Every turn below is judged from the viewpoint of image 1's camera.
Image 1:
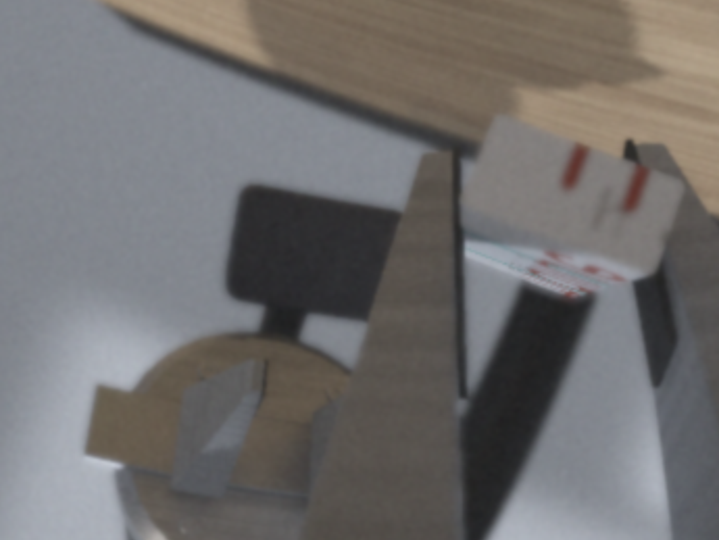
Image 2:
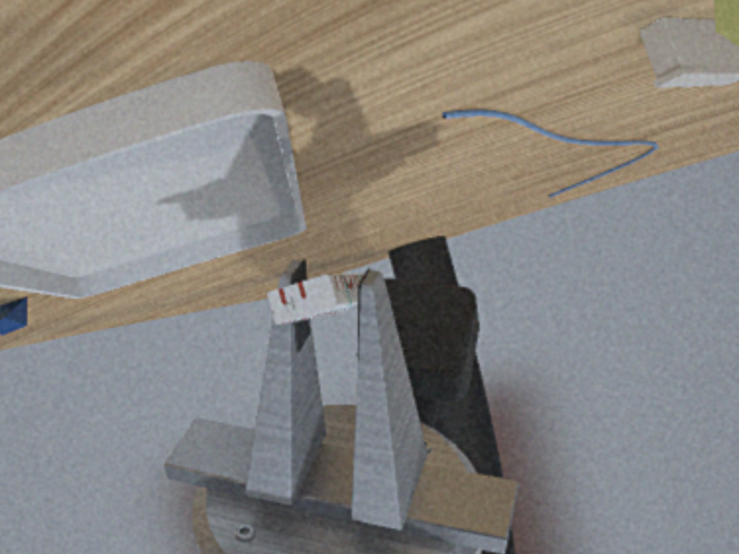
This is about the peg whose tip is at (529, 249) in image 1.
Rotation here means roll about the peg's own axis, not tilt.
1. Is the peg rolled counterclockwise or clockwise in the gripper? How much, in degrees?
24° clockwise
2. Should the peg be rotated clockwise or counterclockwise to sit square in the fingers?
counterclockwise
